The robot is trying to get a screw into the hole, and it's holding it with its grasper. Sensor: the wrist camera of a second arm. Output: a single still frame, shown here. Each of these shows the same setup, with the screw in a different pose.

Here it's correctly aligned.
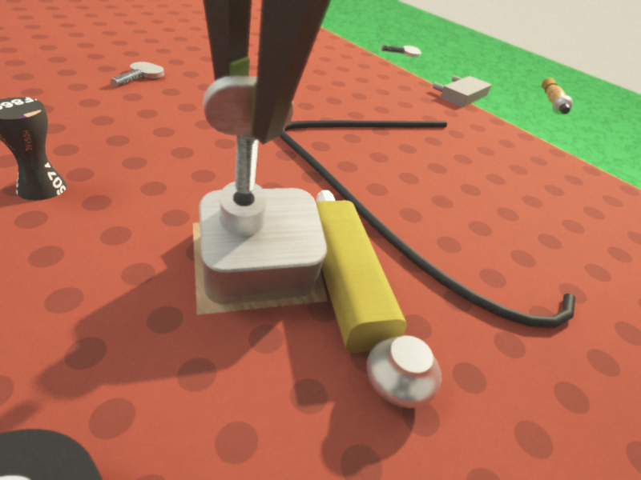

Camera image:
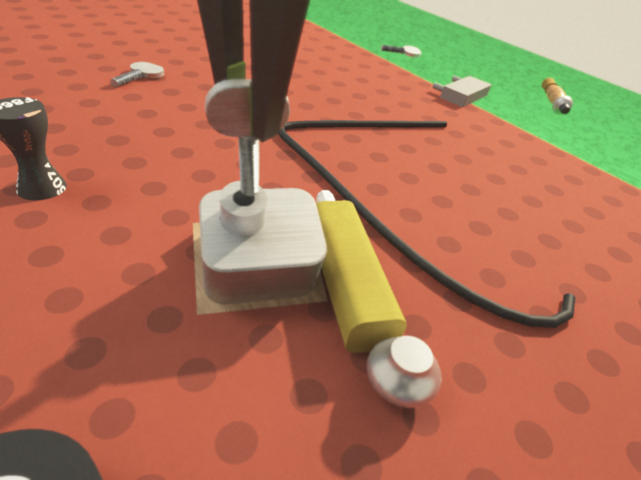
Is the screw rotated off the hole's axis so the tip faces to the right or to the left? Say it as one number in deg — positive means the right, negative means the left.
4
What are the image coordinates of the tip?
x=249, y=189
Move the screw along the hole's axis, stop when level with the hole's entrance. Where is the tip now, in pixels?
x=249, y=191

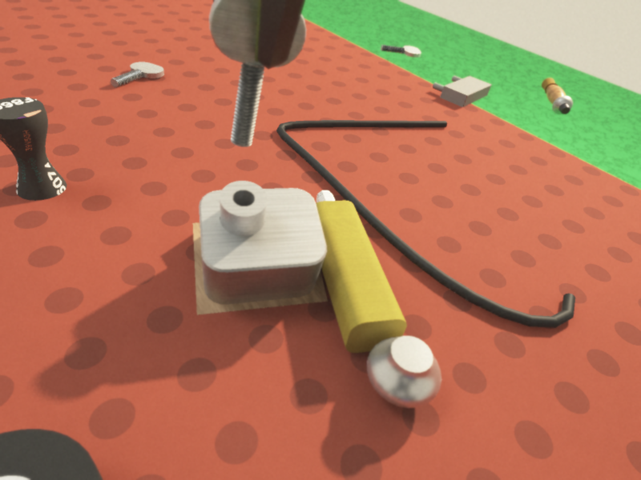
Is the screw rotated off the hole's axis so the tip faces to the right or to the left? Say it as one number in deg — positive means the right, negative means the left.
-5
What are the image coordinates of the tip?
x=241, y=142
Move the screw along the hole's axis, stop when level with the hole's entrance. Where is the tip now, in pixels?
x=238, y=195

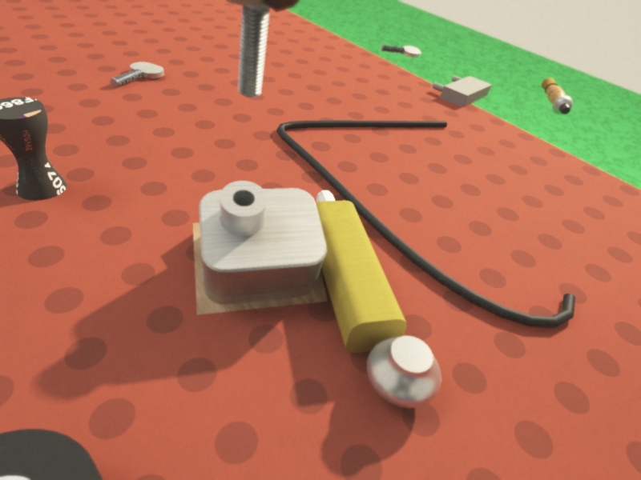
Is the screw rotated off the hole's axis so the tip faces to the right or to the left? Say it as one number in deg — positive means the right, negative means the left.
-1
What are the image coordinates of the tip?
x=249, y=90
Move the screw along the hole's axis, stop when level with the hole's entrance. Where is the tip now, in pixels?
x=243, y=191

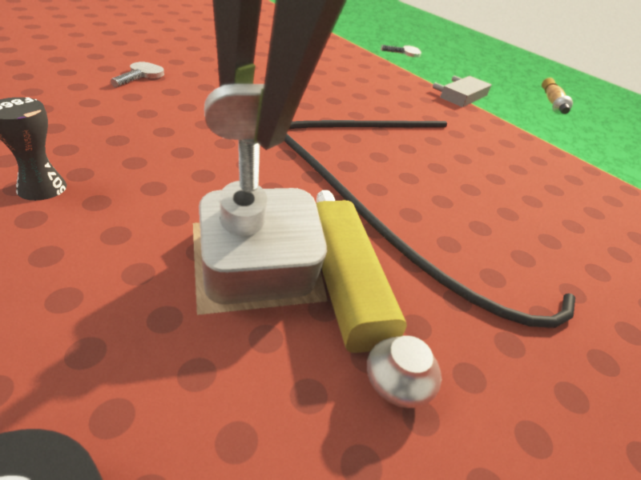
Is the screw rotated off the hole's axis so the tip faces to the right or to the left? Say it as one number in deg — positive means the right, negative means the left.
2
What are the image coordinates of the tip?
x=248, y=185
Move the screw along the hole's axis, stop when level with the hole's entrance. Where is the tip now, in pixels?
x=248, y=191

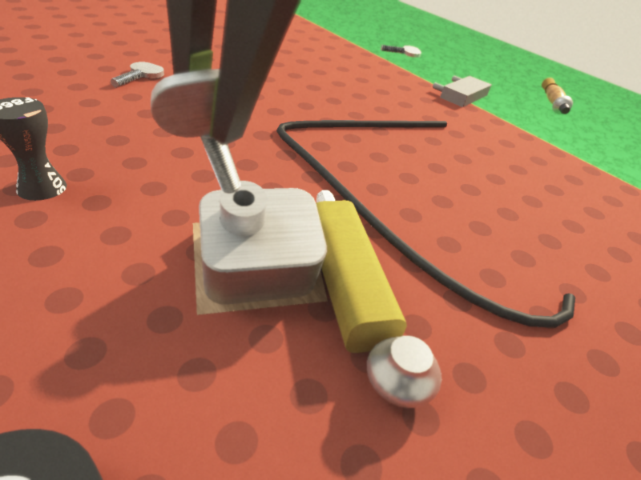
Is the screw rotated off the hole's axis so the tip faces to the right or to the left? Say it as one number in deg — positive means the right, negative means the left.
14
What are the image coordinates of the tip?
x=230, y=186
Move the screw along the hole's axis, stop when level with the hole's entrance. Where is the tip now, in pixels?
x=230, y=207

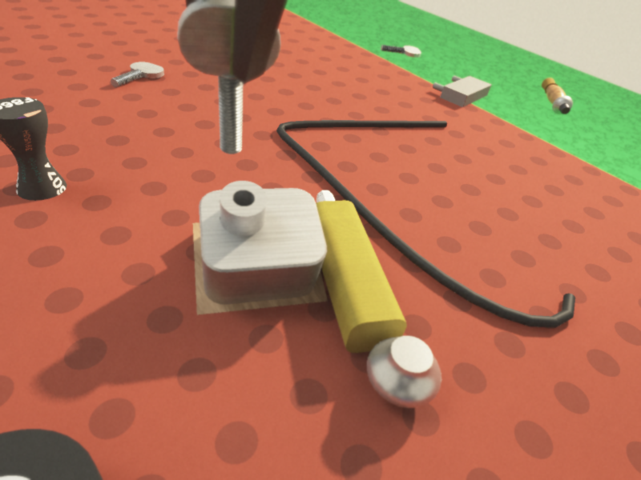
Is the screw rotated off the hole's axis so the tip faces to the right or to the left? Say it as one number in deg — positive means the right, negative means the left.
1
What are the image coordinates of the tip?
x=231, y=148
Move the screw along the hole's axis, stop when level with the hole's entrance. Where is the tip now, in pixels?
x=229, y=198

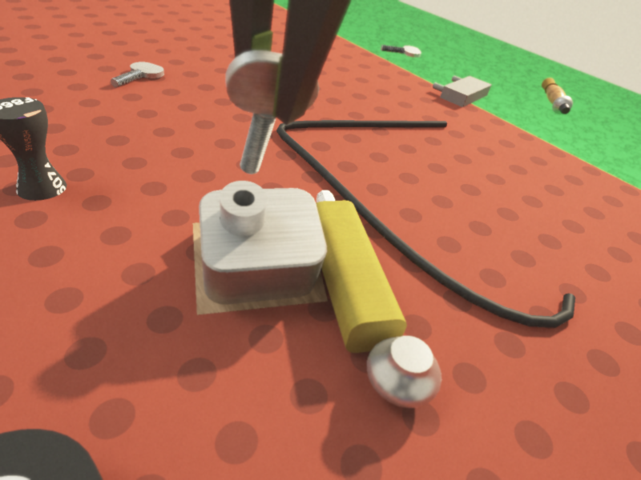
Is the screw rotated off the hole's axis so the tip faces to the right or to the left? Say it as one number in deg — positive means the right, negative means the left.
-8
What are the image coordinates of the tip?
x=249, y=167
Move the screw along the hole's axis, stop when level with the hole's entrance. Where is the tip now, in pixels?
x=247, y=195
